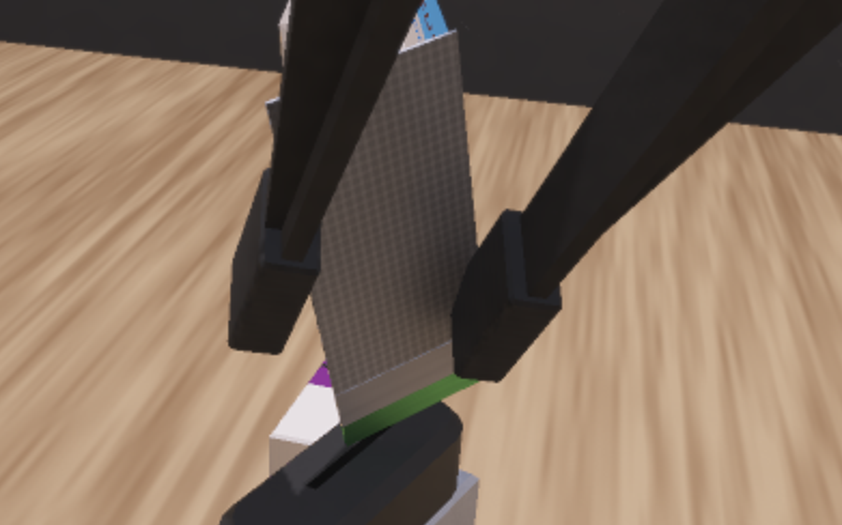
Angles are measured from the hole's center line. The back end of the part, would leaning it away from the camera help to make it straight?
Yes

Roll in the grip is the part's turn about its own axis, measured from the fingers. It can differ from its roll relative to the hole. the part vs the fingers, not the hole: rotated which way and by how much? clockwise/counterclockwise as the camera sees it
counterclockwise, 22°

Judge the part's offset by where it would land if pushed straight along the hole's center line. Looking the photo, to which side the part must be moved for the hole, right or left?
Left

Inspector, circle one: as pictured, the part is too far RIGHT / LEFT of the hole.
Right

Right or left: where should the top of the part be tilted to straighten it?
right

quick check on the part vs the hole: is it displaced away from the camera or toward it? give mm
away from the camera, 4.5 mm

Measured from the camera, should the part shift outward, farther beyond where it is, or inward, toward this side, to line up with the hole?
Inward

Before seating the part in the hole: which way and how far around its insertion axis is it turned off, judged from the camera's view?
clockwise 32°
